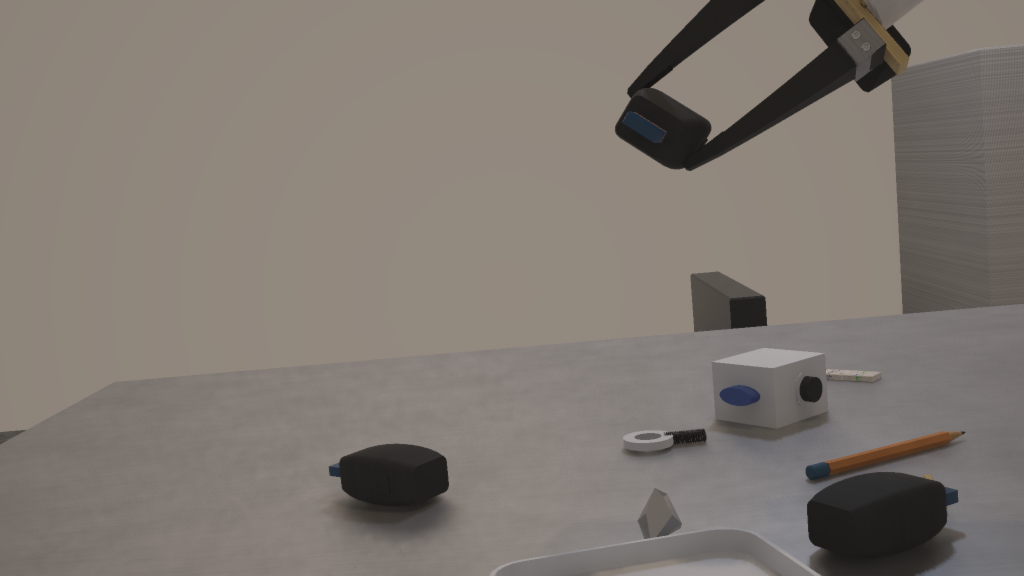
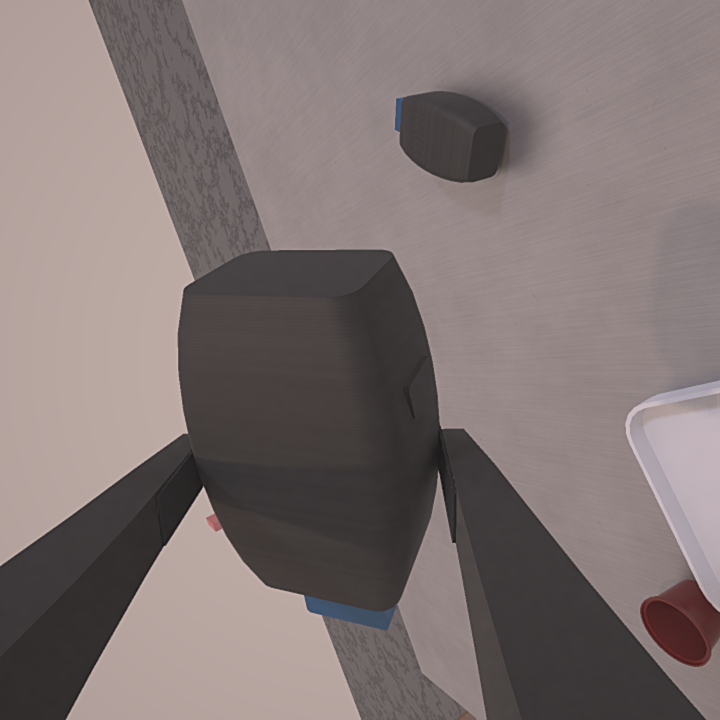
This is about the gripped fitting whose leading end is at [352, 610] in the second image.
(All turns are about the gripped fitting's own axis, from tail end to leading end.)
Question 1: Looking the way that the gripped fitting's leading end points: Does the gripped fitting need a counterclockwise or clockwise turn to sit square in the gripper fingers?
Counterclockwise

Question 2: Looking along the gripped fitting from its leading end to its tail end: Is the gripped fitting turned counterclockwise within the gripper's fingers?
Yes

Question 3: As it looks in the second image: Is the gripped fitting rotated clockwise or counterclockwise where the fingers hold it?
Clockwise
